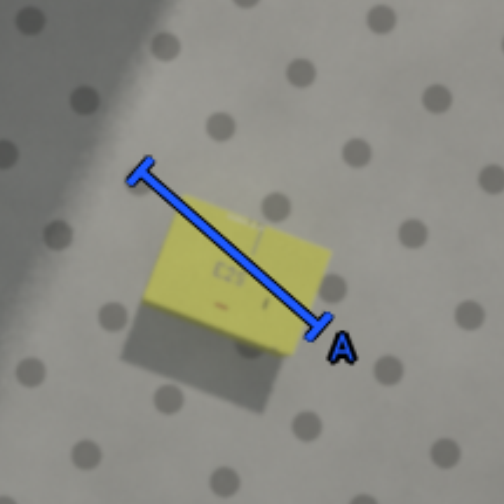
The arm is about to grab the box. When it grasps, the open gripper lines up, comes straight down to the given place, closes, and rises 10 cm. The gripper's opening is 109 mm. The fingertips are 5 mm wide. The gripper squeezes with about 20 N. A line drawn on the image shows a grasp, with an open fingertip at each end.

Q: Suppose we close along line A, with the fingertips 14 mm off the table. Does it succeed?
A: Yes.
